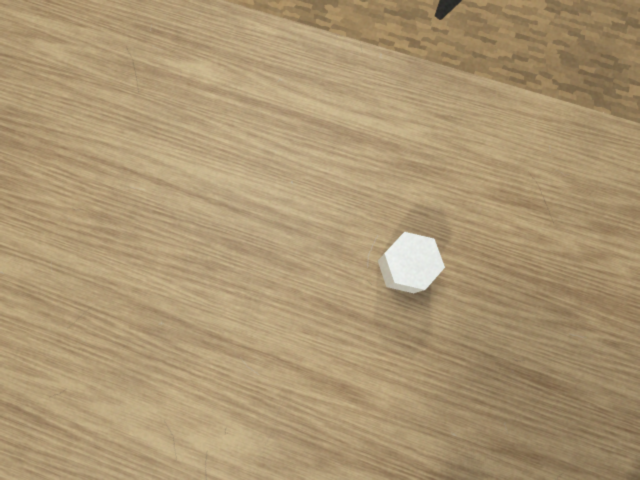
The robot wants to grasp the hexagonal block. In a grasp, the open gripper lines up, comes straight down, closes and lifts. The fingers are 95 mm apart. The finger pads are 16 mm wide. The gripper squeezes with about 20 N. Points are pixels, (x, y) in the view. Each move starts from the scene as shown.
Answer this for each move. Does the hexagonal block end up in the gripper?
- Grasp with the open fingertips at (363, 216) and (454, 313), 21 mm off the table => Yes.
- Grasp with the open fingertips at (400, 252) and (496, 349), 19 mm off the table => No.
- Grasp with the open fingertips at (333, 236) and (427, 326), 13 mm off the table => No.
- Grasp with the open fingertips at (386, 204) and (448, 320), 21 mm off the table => Yes.
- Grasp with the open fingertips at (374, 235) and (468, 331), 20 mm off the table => Yes.
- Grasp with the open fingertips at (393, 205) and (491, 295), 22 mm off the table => No.
